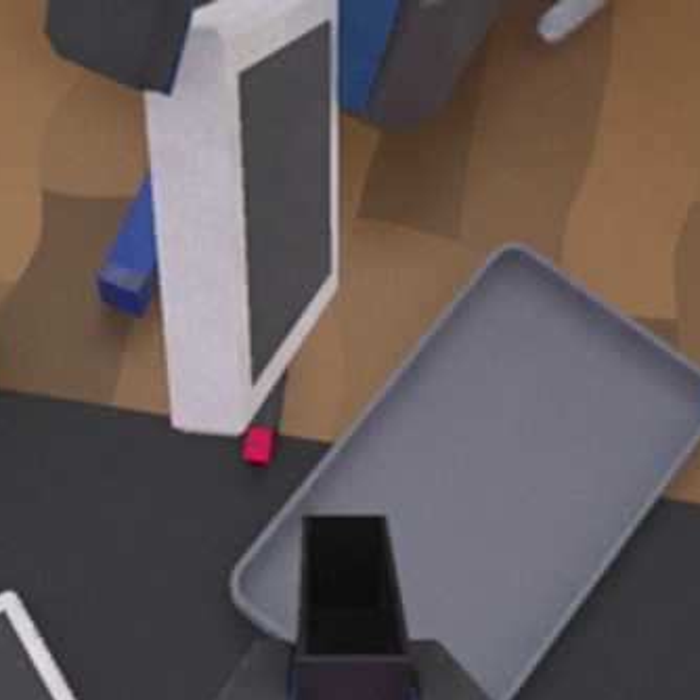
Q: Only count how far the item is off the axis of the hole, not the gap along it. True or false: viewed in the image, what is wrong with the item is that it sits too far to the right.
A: False
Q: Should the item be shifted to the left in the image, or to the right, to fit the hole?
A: It should be shifted to the right.
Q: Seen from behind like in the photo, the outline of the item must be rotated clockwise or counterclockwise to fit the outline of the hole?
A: counterclockwise
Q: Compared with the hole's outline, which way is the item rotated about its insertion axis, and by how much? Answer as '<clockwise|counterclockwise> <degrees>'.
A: clockwise 13
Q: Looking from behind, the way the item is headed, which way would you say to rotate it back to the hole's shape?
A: Counterclockwise.
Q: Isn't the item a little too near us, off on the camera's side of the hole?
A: No
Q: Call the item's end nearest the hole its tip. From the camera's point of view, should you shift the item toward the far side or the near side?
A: The near side
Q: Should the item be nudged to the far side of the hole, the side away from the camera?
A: No
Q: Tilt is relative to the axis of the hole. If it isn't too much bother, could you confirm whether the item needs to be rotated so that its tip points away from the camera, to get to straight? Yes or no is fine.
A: No
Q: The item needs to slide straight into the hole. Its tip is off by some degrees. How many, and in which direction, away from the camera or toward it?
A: 11 degrees, away from the camera.
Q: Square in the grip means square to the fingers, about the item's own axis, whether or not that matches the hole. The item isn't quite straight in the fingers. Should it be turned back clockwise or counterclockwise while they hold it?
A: It should be turned back clockwise, 10 degrees.
